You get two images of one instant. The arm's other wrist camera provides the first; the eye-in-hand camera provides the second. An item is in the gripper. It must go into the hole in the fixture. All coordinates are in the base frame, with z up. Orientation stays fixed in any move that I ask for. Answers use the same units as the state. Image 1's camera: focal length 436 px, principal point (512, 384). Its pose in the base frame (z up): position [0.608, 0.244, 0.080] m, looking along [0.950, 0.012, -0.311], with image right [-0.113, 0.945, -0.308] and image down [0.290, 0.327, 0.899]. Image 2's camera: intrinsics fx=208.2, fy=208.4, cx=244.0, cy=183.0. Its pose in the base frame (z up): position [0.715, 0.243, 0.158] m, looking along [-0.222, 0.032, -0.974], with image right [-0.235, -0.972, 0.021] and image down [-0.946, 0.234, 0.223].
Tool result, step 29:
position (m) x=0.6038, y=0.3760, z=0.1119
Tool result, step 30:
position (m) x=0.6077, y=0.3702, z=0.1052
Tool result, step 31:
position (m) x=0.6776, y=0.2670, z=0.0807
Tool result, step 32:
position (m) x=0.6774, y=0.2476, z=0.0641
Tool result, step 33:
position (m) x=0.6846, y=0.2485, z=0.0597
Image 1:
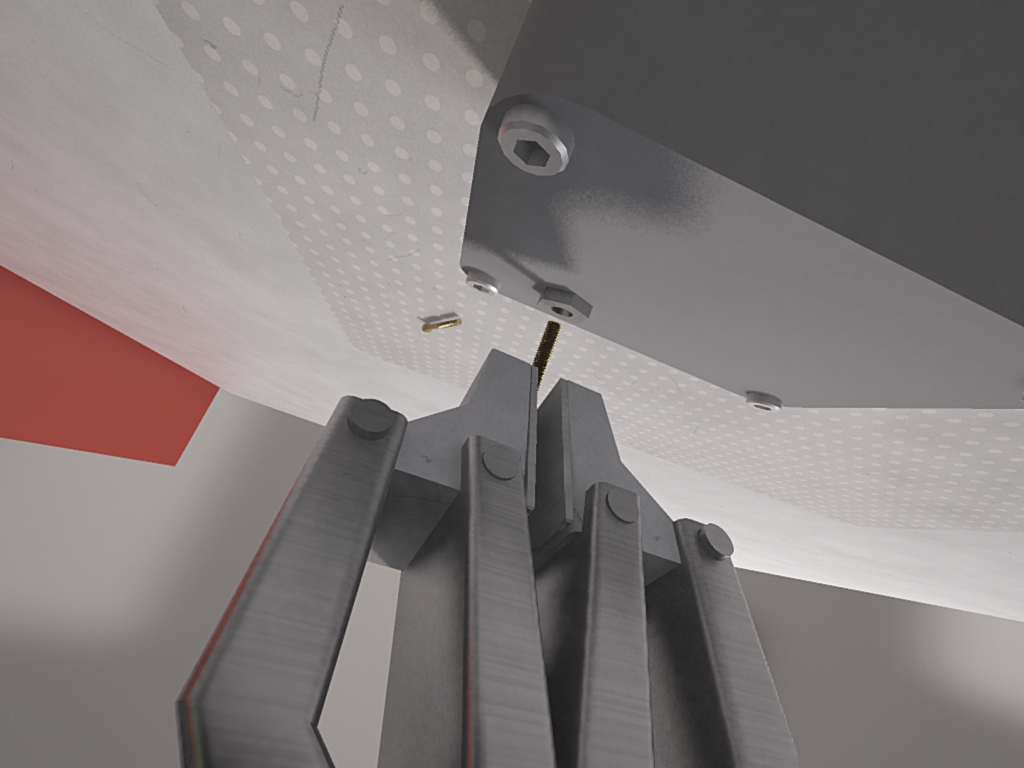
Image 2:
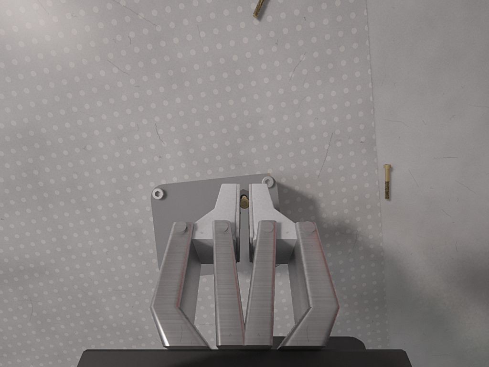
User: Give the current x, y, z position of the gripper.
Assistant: x=0.6846, y=0.2485, z=0.0597
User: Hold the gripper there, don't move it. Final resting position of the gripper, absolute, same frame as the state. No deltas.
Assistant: x=0.6846, y=0.2485, z=0.0597
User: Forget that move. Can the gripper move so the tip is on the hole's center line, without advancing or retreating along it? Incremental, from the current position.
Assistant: x=0.0002, y=0.0004, z=0.0000
